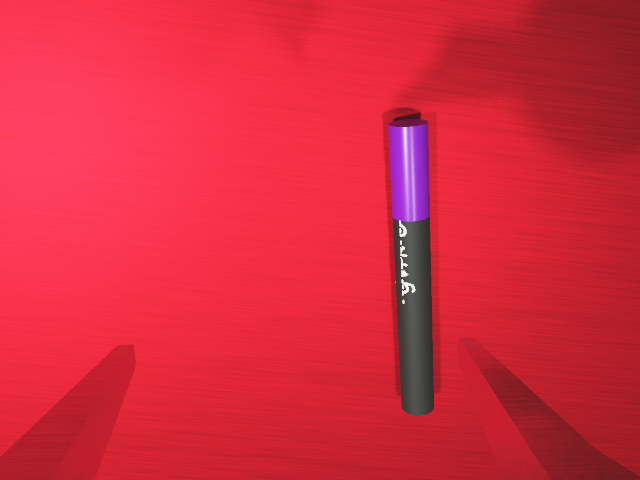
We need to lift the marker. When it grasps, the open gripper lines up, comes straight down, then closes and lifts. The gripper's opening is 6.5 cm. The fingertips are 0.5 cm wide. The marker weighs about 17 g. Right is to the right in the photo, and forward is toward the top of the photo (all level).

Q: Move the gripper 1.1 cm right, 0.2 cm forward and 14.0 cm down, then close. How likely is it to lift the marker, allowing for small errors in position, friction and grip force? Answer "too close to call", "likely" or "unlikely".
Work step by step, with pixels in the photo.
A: Open fingertips: (243, 167) and (397, 166)
Their height above the table: 0.7 cm
Way in: a finger hits the marker at (405, 166).
Answer: unlikely
